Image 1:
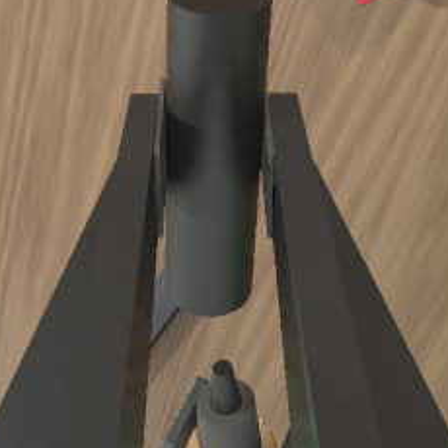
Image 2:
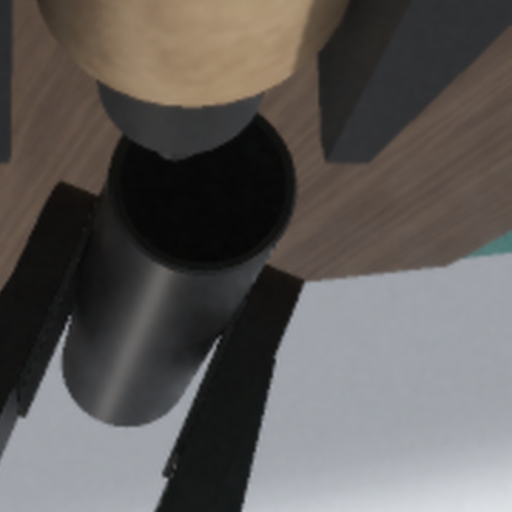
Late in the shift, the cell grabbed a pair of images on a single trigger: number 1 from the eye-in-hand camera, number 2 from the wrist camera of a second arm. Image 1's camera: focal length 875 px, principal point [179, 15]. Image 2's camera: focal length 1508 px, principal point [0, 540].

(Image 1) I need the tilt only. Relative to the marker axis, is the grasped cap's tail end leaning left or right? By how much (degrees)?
Right, 6 degrees
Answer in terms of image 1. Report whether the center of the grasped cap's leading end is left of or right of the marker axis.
Left
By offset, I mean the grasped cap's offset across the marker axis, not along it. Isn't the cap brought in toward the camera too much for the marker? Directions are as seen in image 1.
No
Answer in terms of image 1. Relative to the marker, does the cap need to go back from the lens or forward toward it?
Forward toward the lens, 4.2 mm.
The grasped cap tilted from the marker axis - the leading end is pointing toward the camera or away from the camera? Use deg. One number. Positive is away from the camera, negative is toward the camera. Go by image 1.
1
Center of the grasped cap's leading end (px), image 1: [208, 284]
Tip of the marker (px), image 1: [222, 367]
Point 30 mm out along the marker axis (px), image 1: [209, 234]
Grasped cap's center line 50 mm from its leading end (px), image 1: [218, 24]
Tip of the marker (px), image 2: [175, 135]
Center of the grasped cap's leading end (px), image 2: [203, 182]
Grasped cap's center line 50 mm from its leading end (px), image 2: [131, 351]
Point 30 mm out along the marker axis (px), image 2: [161, 288]
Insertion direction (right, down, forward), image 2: [-0.07, -0.18, -0.98]
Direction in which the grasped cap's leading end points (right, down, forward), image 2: [0.03, -0.14, -0.99]
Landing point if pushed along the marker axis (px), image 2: [216, 89]
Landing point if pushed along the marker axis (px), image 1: [215, 349]
